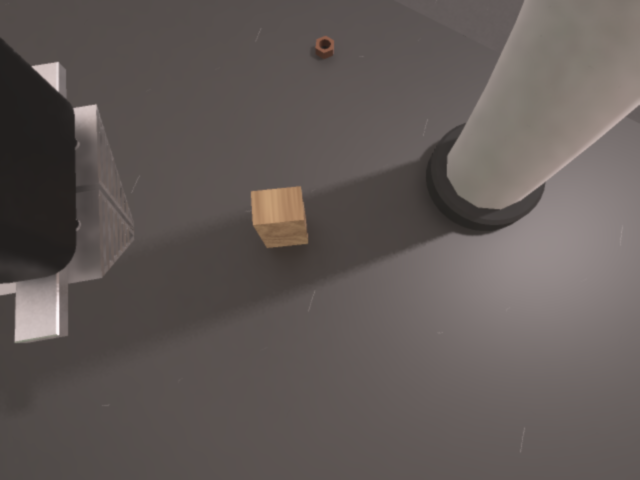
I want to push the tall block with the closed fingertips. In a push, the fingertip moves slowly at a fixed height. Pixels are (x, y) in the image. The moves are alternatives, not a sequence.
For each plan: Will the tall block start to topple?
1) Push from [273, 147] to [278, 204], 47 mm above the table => Yes.
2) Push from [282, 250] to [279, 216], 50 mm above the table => Yes.
